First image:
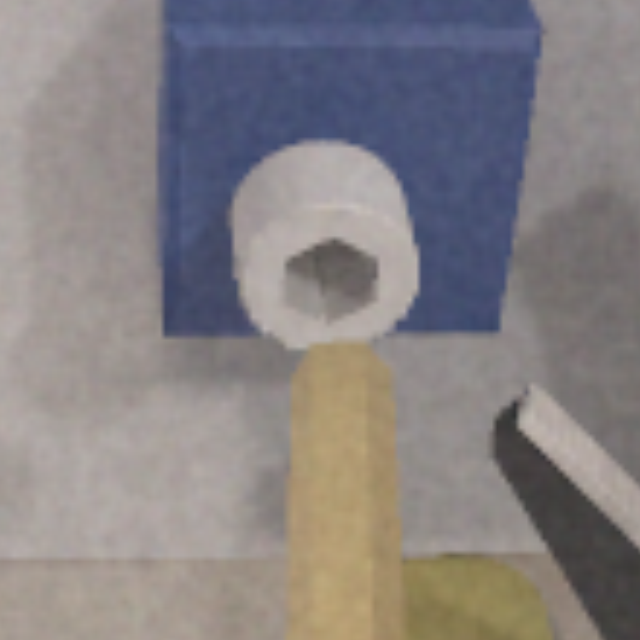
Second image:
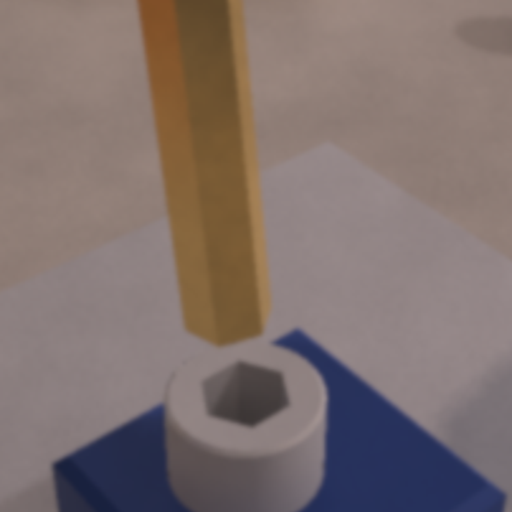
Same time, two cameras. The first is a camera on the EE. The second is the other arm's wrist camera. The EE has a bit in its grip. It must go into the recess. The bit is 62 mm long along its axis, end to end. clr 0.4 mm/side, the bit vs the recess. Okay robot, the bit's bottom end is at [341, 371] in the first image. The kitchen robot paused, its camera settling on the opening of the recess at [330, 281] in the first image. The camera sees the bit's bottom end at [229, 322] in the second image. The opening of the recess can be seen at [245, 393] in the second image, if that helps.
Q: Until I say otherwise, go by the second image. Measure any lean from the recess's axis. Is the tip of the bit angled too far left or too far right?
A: Too far right

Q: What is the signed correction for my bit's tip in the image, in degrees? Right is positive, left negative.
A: -5°

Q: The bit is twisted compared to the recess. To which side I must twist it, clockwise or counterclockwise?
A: Counterclockwise

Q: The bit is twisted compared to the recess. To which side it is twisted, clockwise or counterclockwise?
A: Clockwise

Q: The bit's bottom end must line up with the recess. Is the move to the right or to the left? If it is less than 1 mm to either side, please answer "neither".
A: right

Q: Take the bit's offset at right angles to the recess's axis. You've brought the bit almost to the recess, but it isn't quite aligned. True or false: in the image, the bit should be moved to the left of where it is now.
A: False

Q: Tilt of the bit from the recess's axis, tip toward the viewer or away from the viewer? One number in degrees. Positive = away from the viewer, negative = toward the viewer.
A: -3

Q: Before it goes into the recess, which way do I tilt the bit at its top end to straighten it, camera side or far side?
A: Camera side

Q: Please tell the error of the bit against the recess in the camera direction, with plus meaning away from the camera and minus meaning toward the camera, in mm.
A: -1.0 mm

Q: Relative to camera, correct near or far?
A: Far

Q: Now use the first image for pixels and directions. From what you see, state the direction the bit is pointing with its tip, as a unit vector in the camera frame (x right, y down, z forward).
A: [0.10, -0.66, 0.74]

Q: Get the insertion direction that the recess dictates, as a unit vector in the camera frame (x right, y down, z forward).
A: [0.01, -0.64, 0.77]

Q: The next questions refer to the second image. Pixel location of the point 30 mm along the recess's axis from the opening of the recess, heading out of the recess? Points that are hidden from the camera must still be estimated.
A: [243, 101]

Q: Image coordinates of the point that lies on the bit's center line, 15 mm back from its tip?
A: [210, 168]

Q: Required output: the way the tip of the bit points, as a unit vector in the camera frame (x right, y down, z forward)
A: [0.07, 0.84, 0.54]

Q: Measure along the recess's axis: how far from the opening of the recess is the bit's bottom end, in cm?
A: 0.91 cm

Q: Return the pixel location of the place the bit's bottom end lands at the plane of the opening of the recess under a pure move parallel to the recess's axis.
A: [230, 401]

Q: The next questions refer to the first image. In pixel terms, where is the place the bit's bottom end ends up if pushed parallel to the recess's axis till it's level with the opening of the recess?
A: [328, 298]

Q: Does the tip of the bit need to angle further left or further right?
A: Further left
